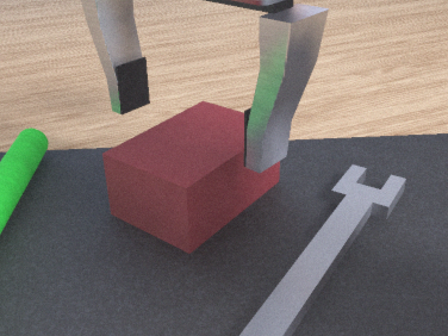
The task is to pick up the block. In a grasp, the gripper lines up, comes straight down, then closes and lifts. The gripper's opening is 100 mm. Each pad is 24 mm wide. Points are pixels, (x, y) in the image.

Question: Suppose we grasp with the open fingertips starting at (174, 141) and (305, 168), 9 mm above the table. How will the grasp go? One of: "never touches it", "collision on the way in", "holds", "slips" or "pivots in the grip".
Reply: holds
